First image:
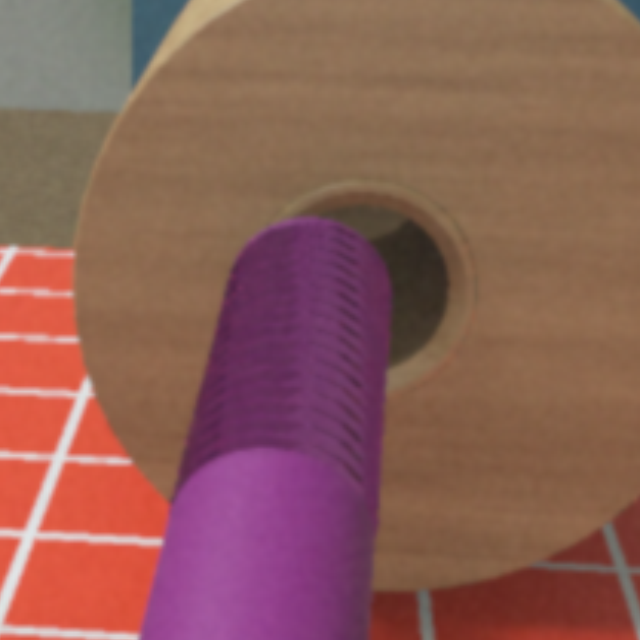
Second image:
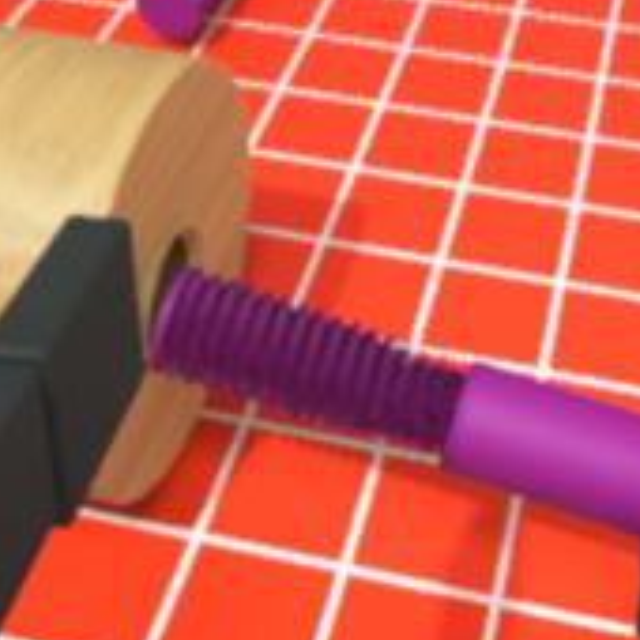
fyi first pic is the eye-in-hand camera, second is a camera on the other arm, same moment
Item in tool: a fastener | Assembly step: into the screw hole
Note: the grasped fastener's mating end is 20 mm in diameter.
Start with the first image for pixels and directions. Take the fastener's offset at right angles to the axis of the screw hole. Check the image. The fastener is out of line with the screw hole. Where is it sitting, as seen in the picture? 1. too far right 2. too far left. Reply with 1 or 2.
2

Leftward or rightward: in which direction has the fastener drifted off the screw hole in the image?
Leftward

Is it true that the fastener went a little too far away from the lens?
No

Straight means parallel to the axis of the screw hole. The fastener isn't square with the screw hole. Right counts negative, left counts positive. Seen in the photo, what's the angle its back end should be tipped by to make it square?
-2°

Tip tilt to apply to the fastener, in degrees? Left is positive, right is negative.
+2°

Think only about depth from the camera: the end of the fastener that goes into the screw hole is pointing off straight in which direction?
Toward the camera
